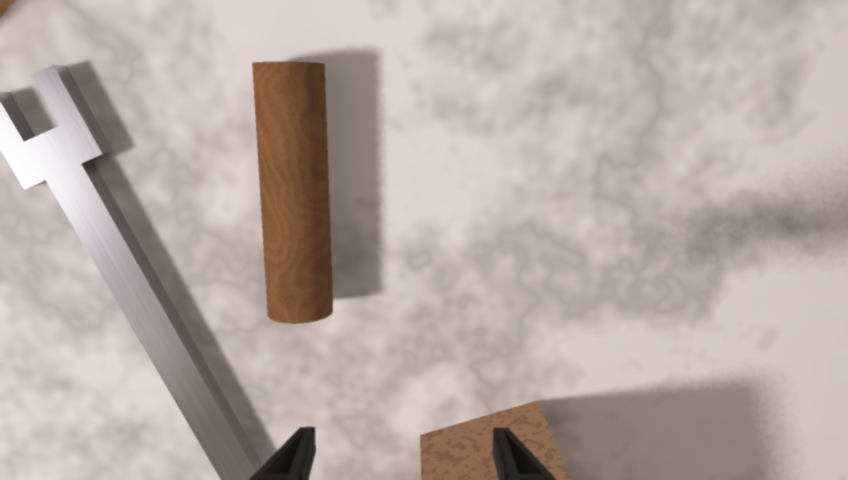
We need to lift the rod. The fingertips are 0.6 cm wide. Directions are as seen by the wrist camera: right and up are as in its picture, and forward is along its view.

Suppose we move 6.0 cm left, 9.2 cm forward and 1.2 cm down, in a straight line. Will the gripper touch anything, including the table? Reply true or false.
false

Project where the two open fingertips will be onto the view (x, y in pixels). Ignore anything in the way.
(200, 391) and (306, 391)
